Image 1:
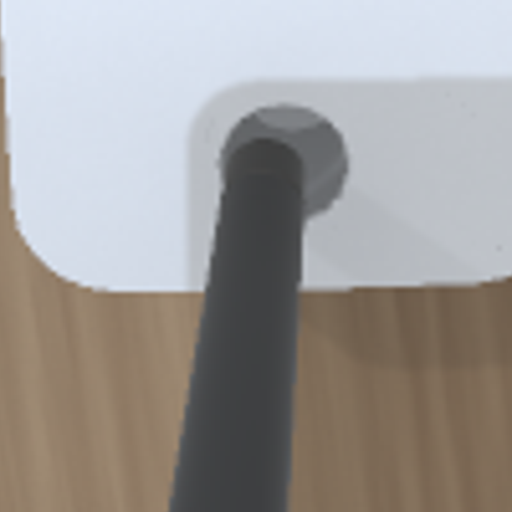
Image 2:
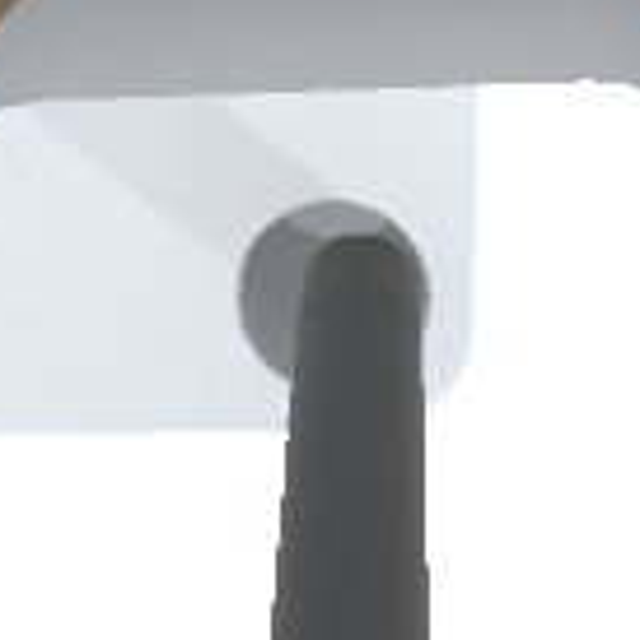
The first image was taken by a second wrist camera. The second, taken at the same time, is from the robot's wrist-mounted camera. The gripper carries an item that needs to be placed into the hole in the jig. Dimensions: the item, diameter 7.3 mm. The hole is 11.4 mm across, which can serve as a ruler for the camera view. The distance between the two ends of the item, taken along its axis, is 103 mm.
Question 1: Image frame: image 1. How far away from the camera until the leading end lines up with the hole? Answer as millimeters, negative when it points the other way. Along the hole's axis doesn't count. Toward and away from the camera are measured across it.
-1
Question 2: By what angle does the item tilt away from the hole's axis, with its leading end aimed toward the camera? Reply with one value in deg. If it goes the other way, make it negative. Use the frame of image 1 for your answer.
-0.2
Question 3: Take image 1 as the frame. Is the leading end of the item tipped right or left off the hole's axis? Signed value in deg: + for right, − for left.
0.0
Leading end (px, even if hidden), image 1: (265,172)
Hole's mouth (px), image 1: (284,165)
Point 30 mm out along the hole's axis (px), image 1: (273,295)
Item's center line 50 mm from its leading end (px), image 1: (239,418)
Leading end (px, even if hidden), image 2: (360,288)
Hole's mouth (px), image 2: (332,298)
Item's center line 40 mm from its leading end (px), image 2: (350,605)
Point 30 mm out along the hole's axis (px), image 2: (319,519)
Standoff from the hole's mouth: 0 mm
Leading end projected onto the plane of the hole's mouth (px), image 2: (360,287)
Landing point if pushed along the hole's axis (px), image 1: (265,171)
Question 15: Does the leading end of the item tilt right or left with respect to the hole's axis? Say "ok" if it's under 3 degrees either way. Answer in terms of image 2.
ok
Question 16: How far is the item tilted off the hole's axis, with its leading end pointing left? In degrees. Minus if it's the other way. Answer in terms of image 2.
0.0
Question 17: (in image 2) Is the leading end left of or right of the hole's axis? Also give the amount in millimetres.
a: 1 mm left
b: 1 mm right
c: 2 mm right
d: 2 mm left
c
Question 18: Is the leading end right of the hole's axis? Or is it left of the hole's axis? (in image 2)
Right
